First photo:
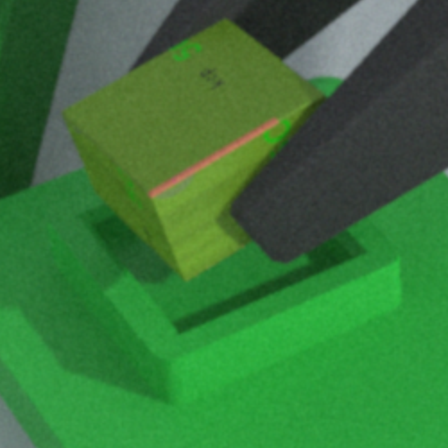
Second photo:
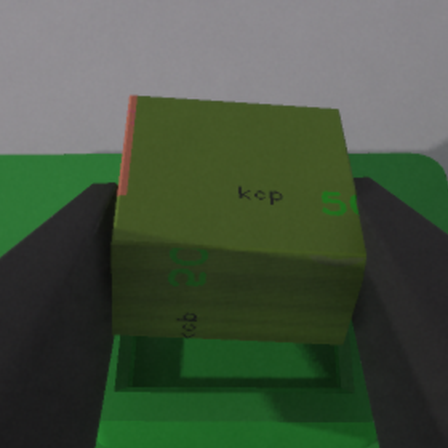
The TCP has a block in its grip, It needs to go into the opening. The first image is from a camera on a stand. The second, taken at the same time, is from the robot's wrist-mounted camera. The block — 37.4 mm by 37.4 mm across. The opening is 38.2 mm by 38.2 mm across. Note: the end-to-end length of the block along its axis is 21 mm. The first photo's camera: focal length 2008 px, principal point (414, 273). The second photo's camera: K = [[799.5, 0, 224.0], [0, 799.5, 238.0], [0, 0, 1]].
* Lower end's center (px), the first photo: (222, 188)
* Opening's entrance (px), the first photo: (220, 233)
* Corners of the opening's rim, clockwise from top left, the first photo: (89, 216), (257, 149), (354, 250), (179, 326)
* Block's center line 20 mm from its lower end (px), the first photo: (191, 106)
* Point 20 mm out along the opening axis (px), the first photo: (210, 153)
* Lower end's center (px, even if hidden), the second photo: (226, 259)
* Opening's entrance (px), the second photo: (234, 291)
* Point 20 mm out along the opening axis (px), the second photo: (233, 227)
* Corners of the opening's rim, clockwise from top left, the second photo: (142, 213), (328, 213), (342, 382), (126, 381)
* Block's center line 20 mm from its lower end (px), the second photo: (237, 172)
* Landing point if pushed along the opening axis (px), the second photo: (227, 295)
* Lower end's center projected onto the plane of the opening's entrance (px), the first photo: (227, 235)
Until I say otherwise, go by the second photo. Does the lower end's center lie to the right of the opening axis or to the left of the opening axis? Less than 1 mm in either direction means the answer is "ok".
Left
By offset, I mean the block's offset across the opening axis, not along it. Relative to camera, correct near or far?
Far
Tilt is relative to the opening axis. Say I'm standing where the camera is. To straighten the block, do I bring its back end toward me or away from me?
Toward
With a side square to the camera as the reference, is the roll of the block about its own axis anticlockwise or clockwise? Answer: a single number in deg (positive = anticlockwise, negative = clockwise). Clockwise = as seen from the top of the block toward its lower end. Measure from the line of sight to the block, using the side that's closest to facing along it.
6
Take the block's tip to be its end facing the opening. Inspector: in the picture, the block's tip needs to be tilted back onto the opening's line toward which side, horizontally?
Right
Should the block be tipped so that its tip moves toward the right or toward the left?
Its tip should move toward the right.
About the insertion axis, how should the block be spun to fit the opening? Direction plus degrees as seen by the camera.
CW 2°
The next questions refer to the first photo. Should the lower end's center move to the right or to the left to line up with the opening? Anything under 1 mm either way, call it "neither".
Left
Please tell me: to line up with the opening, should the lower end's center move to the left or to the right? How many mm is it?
Left, 1.4 mm
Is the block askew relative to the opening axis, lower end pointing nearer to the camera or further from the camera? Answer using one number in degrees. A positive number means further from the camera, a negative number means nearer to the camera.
-2
